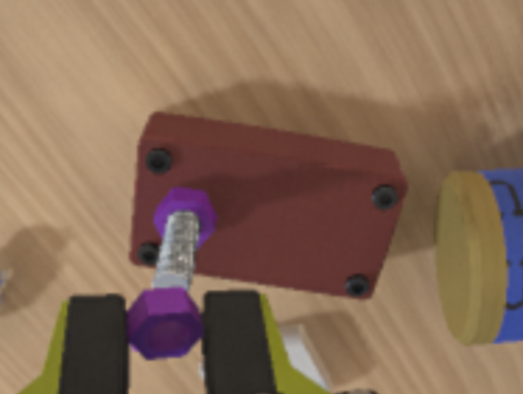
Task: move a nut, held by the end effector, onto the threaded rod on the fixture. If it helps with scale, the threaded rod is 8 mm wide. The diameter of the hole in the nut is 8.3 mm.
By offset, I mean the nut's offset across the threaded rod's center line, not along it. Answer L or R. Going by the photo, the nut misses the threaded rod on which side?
L

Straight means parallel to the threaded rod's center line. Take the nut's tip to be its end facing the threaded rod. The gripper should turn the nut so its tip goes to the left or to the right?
So the tip goes to the right.

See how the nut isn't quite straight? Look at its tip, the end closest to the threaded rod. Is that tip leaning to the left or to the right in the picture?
Left

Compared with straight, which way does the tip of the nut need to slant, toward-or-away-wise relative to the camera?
Away from the camera

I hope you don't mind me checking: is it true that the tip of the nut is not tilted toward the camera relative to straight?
No

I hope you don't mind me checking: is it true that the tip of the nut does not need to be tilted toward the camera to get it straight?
Yes

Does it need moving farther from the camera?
Yes.

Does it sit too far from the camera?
No.

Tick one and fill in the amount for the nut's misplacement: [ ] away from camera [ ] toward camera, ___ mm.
Toward camera, 1.6 mm
